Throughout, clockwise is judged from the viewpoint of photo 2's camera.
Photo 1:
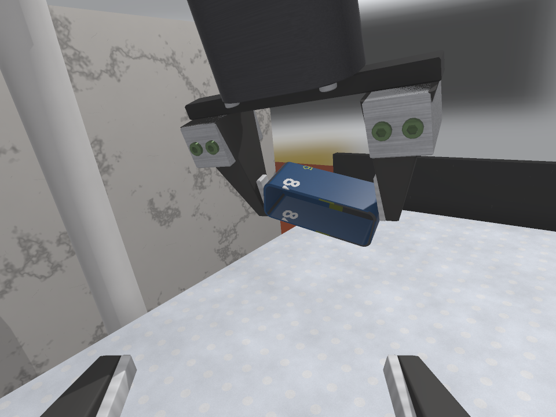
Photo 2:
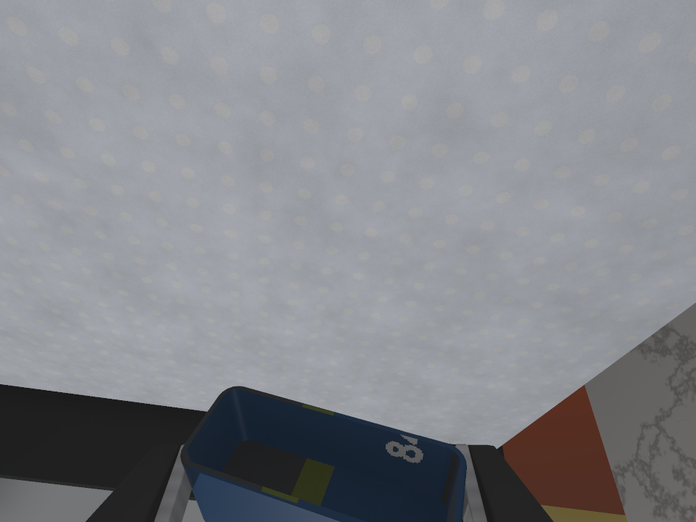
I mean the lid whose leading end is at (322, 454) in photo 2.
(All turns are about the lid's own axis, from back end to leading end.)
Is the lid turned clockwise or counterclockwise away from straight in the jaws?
Clockwise
